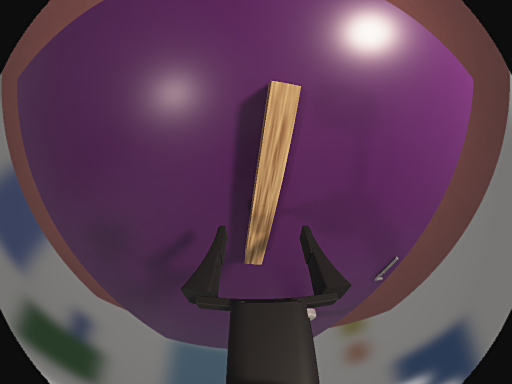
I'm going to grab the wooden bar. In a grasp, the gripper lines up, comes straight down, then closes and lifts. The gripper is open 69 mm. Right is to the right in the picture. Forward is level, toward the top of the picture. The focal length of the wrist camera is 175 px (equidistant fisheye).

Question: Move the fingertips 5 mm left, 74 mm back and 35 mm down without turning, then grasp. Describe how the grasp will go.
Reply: It's held firmly, and lifts cleanly.

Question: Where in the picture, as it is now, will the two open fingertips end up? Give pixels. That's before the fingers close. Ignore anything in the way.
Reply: [232, 252] and [283, 252]

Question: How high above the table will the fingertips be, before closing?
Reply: 14 mm
